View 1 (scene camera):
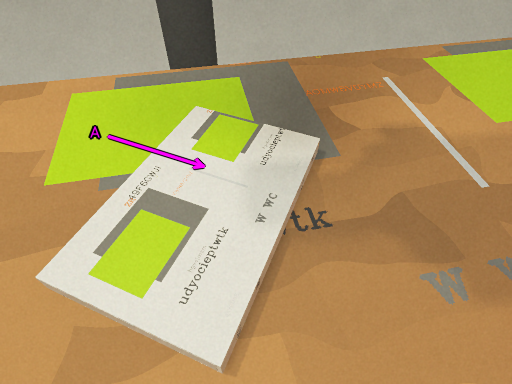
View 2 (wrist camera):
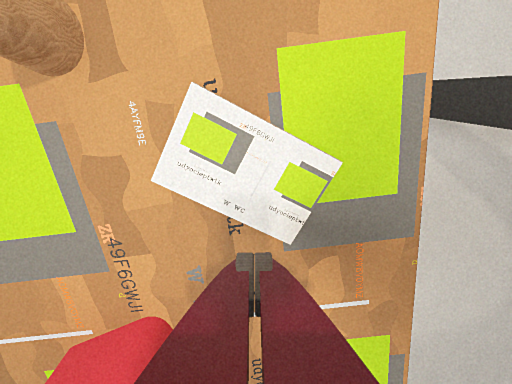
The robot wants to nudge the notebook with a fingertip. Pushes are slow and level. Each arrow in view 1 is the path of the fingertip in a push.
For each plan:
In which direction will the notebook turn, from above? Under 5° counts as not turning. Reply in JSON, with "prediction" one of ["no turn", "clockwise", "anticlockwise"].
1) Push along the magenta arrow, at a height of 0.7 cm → {"prediction": "clockwise"}
